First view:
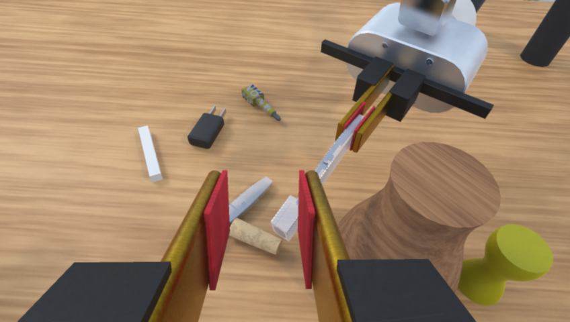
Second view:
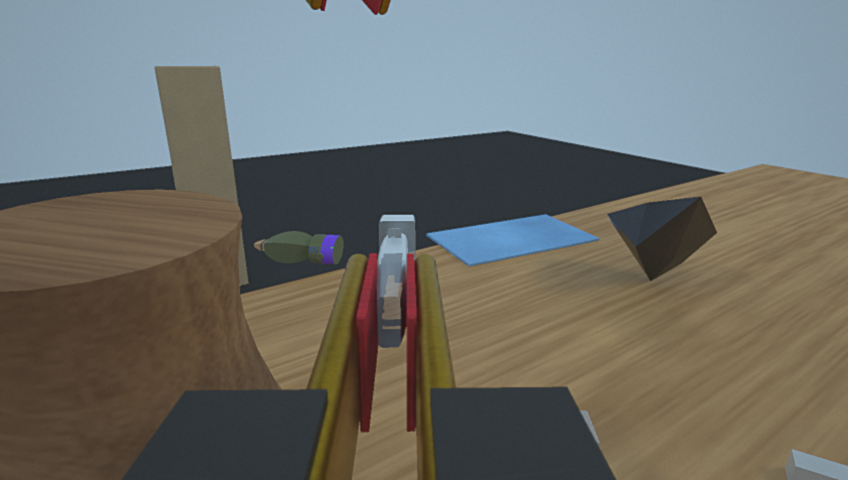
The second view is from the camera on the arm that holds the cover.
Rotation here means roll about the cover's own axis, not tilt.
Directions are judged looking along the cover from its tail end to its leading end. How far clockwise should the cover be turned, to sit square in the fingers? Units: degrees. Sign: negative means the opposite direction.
1
